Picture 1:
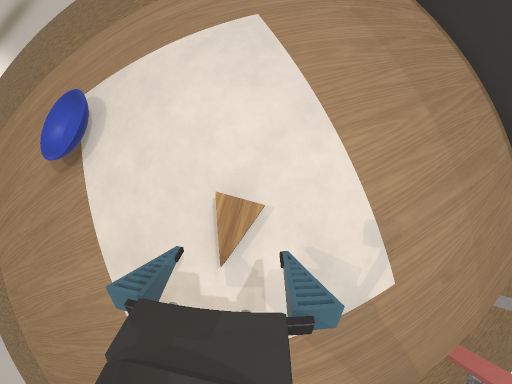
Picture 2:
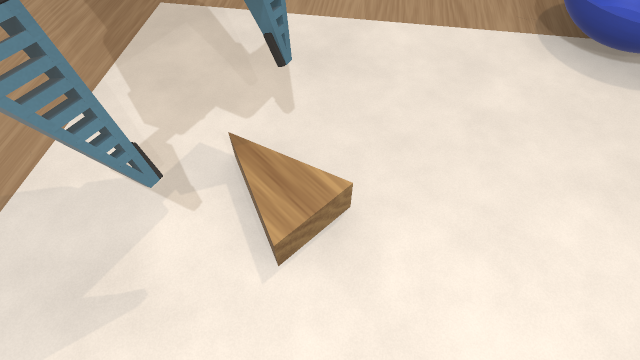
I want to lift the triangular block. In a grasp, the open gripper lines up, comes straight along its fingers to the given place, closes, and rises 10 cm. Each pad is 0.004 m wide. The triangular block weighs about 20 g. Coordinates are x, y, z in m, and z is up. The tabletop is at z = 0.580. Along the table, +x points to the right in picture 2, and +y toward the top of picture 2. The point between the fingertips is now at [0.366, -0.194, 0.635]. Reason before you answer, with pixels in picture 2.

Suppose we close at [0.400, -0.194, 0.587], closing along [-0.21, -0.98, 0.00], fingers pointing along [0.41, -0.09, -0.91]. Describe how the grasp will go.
Open fingertips: [296, 246] and [328, 131]
Their height above the table: 0.007 m
Way in: a finger hits the triangular block at [275, 232].
Answer: A finger hits the triangular block on the way in.
